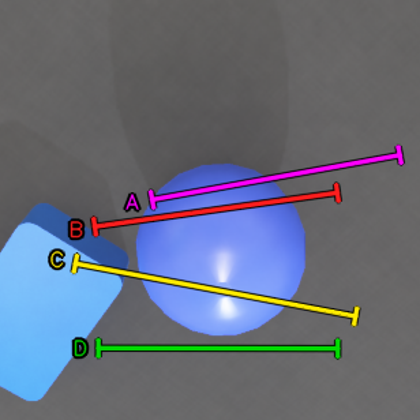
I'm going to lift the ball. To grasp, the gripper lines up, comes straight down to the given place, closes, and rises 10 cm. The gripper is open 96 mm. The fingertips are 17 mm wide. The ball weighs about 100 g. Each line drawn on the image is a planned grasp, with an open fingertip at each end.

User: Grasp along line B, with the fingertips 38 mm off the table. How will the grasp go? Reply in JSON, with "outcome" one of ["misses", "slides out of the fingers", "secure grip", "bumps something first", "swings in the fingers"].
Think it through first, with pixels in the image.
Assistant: Open fingertips: (94, 226) and (337, 192)
Way in: clear.
The fingers overlap it by 28 mm from their tips.
Width at the pads: 63 mm
Once gripped, the pads press on it about 20° from head-on.
Weight: about 100 g
Center of mass: (220, 247), 19 mm horizontally from the middle of where it's gripped
The pads can hold that.
Answer: {"outcome": "secure grip"}
